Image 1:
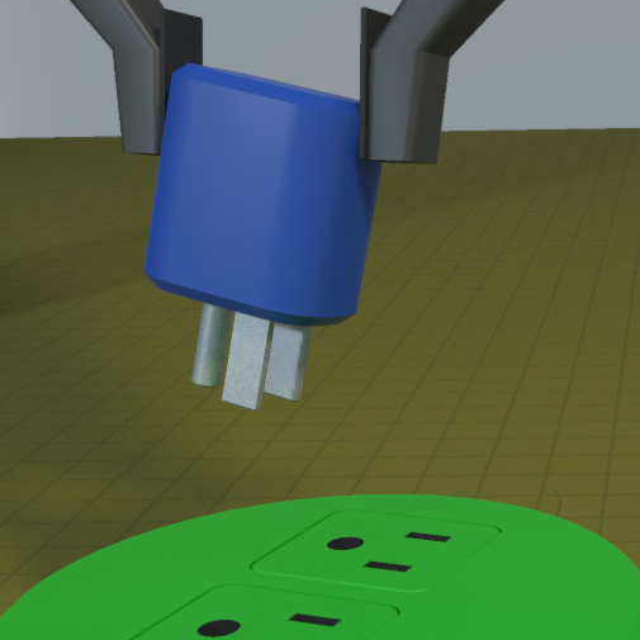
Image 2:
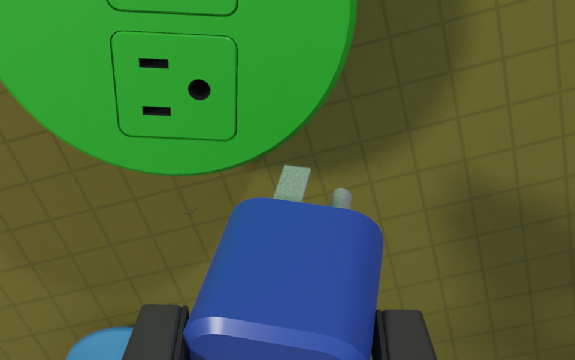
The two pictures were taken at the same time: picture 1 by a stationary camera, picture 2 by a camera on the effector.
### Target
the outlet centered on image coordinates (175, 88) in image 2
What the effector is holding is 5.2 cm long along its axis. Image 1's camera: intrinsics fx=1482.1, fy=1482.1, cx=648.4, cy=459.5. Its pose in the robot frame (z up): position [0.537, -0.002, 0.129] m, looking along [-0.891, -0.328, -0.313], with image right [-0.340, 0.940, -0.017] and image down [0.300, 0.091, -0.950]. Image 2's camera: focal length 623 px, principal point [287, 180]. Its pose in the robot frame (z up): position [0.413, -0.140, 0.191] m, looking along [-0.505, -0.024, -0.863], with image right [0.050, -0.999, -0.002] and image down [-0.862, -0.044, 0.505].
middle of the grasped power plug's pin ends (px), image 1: [235, 394]
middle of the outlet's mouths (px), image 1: [378, 547]
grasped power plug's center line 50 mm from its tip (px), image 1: [282, 96]
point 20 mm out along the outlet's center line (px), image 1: [368, 423]
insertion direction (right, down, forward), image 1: [0.02, 0.95, 0.31]
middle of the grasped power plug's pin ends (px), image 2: [318, 191]
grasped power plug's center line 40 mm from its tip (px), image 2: [284, 322]
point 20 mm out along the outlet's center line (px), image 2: [161, 122]
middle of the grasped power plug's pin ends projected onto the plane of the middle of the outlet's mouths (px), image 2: [315, 158]
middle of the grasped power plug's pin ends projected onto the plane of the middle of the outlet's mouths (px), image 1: [245, 487]
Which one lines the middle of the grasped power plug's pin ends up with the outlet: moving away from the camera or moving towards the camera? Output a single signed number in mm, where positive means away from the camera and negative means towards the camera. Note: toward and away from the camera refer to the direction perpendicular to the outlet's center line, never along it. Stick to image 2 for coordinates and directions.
-14
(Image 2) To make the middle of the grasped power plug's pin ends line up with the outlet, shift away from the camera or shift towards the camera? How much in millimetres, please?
towards, 14 mm
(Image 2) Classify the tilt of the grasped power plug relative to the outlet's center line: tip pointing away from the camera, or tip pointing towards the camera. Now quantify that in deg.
towards, 10 degrees
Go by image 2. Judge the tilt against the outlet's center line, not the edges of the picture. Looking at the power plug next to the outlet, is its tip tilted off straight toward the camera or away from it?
Its tip is tilted off toward the camera.
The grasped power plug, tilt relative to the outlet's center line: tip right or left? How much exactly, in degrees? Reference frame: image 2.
right, 10 degrees
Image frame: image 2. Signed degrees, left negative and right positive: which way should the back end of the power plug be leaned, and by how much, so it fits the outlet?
+10°
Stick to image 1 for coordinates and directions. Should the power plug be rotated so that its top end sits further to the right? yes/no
no
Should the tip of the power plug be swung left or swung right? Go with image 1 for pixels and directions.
It should be swung right.
